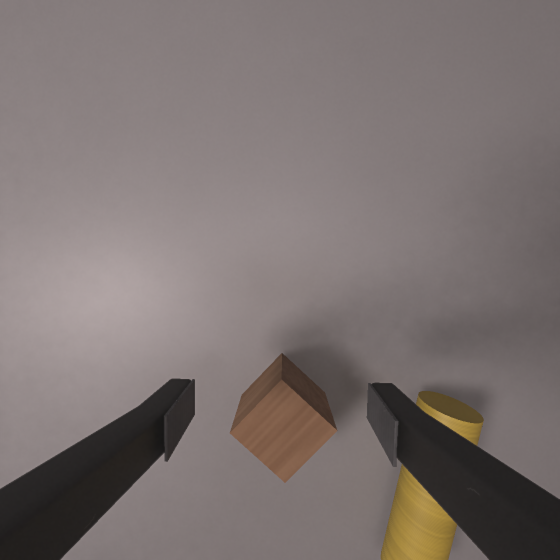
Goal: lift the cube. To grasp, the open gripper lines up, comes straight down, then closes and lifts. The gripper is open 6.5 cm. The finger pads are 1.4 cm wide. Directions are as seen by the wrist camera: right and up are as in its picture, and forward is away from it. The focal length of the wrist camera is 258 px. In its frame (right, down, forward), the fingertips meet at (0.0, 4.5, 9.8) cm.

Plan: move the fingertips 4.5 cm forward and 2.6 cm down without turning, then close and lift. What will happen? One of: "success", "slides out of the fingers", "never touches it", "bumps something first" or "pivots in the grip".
success

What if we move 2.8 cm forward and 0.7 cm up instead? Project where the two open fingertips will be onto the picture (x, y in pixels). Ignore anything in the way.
(213, 355) and (347, 358)

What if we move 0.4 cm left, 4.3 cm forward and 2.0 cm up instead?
(213, 324) and (332, 326)
